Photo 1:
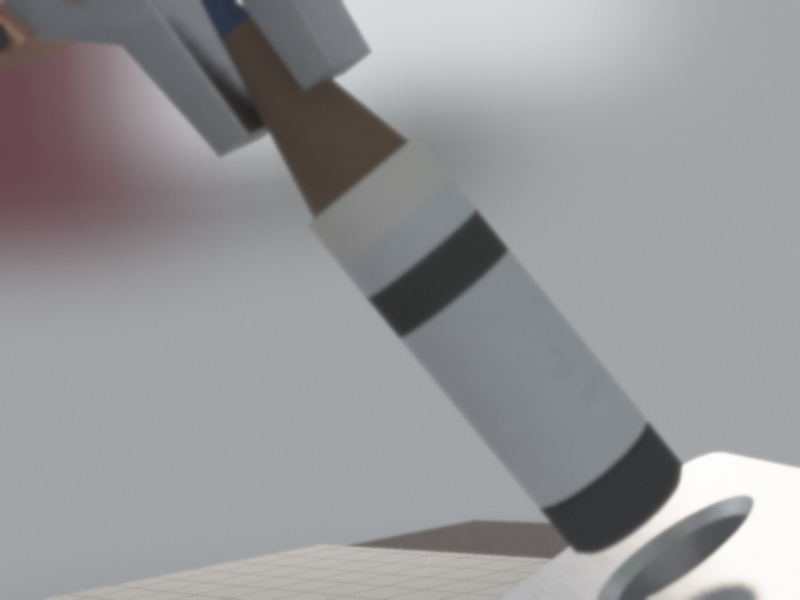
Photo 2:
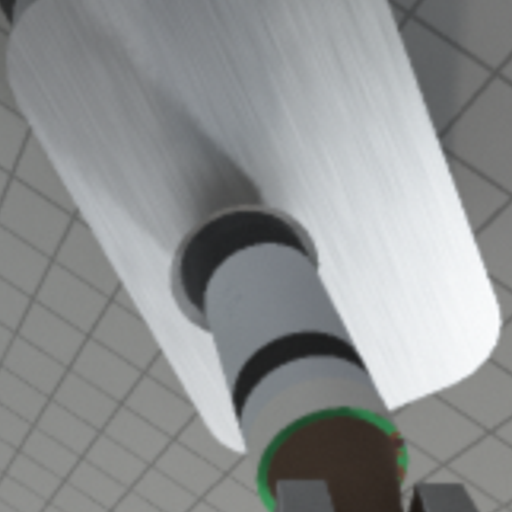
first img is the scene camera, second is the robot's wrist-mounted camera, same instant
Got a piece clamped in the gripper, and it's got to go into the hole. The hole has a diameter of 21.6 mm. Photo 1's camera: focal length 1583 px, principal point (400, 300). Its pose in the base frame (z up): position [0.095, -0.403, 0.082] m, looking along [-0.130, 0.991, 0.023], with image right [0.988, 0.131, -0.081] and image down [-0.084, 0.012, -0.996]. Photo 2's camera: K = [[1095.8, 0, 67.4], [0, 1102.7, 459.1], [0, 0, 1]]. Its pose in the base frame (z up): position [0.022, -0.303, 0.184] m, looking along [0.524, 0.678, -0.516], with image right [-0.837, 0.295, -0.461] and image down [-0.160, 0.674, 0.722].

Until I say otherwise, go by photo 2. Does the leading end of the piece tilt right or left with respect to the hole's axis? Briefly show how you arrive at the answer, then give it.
Leading end at (253, 274)
50 mm back along its center line: (320, 443)
If it were straight, that would be at (301, 464)
The difference has a component of 23.7 px right
At about 8.09 px/mm, that's 23.7 / 8.09 = 2.9 mm
Its back end leans asin(2.9 / 50) = 3° that way, so its leading end points left
Final answer: left

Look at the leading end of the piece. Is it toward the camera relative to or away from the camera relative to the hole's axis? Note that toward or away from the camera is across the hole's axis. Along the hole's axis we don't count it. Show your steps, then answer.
Photo 2: leading end at (253, 274), hole at (243, 274)
Photo 1: leading end at (632, 512), hole at (674, 550)
Let g be the gap along the axis, d the offset away from photo 2's camera, and s the offset to the right in photo 2
s ≈ 1.5 mm
In photo 2 it looks 0.4 mm out along the axis: 0.49 g + 0.87 d - 0.01 s = 0.4
In photo 1 it looks 7.1 mm out along the axis: 0.97 g + 0.26 d + 0.01 s = 7.1
Solving: g = 8.5 mm, d = -4.3 mm
Final answer: toward

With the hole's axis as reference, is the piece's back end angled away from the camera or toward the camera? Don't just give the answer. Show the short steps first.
If it were straight, the piece would be seen about 30° from end-on
It's seen about 27° from end-on
Its back end leans 30 - 27 = 3° toward the camera, so its leading end points away from the camera
Final answer: toward
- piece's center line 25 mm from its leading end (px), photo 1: (513, 366)
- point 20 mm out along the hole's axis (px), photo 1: (588, 430)
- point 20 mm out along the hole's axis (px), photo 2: (258, 335)
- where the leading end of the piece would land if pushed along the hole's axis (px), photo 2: (247, 250)
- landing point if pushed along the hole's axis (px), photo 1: (669, 565)

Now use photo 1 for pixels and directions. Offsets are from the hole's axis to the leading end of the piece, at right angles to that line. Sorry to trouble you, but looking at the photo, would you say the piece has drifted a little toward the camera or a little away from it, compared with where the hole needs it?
toward

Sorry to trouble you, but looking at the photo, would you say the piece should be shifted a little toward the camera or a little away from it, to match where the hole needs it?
away
